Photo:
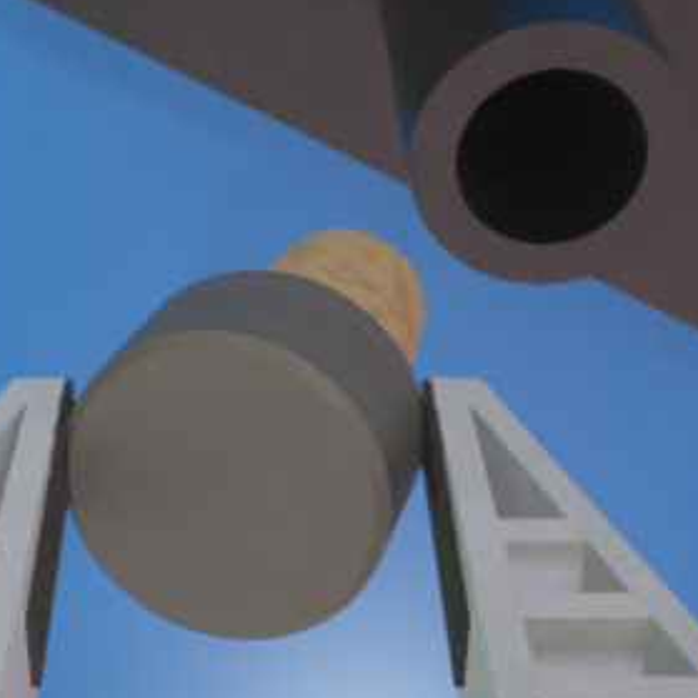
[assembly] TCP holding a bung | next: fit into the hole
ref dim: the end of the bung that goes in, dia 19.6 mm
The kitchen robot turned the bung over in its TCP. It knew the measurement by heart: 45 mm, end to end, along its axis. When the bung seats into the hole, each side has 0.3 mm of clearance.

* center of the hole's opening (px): (551, 159)
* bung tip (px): (346, 304)
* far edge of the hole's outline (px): (565, 242)
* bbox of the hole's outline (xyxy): [455, 68, 648, 244]
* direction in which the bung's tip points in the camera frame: [0.27, -0.42, 0.87]
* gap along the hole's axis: 13.4 mm
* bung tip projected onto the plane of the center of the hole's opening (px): (340, 242)
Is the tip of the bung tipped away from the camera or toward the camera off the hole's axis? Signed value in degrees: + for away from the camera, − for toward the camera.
13
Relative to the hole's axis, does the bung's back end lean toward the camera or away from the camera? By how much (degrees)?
toward, 13 degrees
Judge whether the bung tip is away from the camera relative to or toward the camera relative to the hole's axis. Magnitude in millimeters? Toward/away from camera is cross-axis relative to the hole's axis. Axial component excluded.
away, 4.2 mm
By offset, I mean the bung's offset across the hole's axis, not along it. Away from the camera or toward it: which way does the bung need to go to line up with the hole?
toward
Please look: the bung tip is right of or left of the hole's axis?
left
